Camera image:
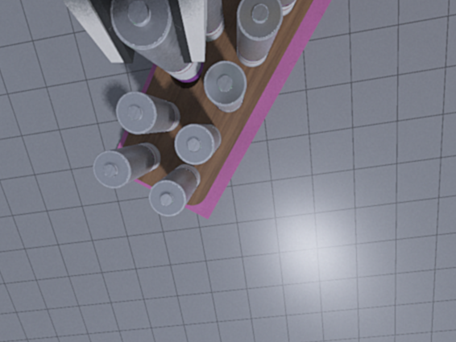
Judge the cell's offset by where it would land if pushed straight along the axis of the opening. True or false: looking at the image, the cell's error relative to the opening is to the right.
True
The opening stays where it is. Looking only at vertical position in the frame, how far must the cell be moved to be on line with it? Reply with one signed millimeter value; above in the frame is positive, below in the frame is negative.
-0.7 mm
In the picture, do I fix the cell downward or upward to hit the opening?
Fix it downward in the picture.
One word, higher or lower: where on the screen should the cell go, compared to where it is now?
lower
